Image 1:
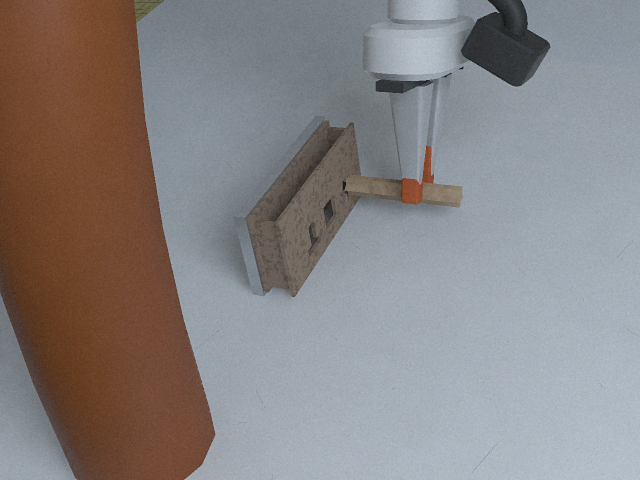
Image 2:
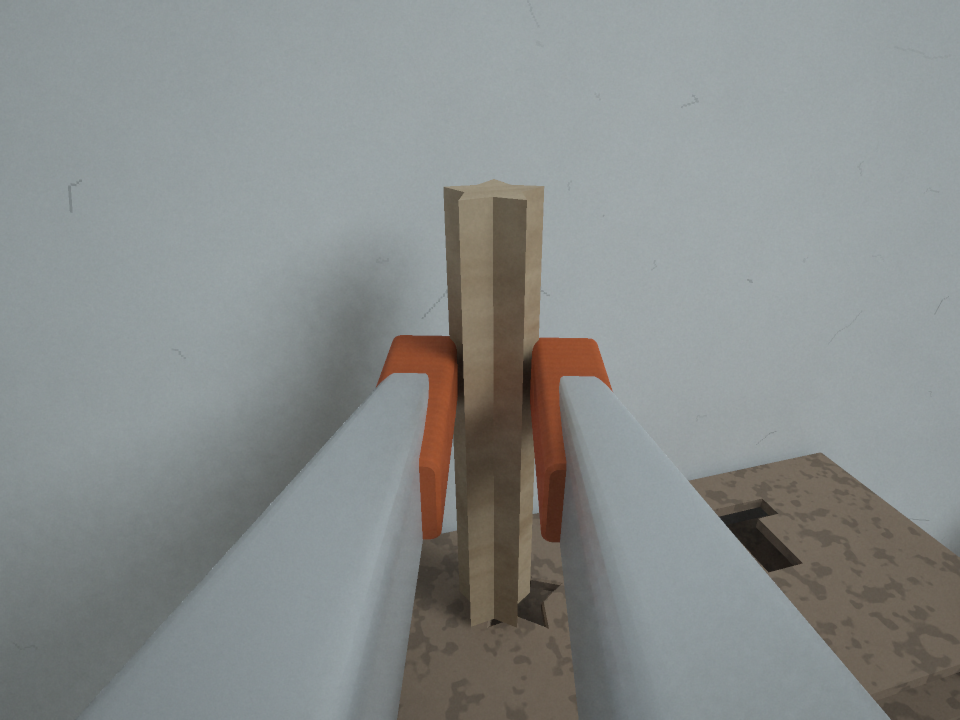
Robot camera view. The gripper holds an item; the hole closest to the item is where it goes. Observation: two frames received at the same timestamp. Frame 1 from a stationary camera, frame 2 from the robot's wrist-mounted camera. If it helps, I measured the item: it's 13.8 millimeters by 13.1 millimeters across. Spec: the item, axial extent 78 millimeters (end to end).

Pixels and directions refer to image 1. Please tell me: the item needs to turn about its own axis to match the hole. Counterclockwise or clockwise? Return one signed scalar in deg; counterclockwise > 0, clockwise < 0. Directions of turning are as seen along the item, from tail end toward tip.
0
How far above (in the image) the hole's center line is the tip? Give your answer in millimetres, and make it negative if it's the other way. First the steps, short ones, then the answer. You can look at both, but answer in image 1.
Tip at (348, 184), hole at (345, 189)
Gap along the axis ≈ 0.2 mm
Pushed straight in, it lands at (348, 184)
Its miss has a component of 4.7 px up in the image
Scale that way ≈ 1.48 px/mm
Offset = 4.7 / 1.48 = 3.2 mm
Answer: 3.2
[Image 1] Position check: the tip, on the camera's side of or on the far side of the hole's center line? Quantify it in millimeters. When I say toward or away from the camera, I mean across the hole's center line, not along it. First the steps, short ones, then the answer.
Image 1: tip at (348, 184), hole at (345, 189)
Image 2: tip at (494, 601), hole at (517, 594)
Let g be the gap along the axis, d the offset away from image 1's camera, and s the offset downward in image 1
s ≈ -3.2 mm
In image 1 it looks 1.5 mm out along the axis: 0.92 g + 0.38 d = 1.5
In image 2 it looks -4.3 mm across the axis (right is positive): -0.97 d + 0.26 s = -4.3
Solving: g = 0.2 mm, d = 3.6 mm
Answer: Far side, 3.6 mm
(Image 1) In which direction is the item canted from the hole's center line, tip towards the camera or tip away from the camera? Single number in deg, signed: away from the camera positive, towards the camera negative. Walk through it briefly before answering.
If it were straight, the item would be seen about 68° from end-on
It's seen about 68° from end-on
Its tail end leans 68 - 68 = 0°
Answer: 0
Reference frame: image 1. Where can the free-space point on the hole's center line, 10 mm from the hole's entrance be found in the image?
(359, 190)
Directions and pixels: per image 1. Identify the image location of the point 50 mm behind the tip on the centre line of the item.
(418, 192)
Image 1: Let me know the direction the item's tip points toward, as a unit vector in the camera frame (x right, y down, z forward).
[-0.91, -0.13, 0.40]
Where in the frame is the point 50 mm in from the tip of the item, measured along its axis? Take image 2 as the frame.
(493, 375)
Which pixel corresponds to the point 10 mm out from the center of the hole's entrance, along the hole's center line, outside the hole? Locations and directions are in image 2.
(517, 556)
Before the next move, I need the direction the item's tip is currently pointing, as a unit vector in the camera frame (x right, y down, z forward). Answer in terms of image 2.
[0.01, 0.88, 0.47]
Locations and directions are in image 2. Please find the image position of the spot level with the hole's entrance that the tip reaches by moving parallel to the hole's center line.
(494, 601)
